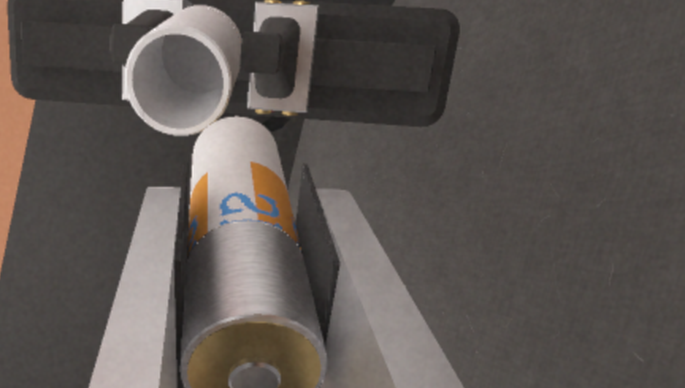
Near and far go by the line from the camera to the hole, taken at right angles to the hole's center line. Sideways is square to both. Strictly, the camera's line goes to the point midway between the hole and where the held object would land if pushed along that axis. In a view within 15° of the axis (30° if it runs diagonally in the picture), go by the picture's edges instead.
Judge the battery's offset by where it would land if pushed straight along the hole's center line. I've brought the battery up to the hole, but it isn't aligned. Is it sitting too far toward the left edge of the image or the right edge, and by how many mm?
The right edge, 13.7 mm
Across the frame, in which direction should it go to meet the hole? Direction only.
left
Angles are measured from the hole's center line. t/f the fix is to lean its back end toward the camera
true
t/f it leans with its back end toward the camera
false
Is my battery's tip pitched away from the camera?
No.
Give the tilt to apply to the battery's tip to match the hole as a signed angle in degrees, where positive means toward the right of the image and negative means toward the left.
+8°
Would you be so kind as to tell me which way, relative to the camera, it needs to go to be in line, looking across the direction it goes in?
Toward the camera
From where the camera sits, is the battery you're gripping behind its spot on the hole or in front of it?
Behind
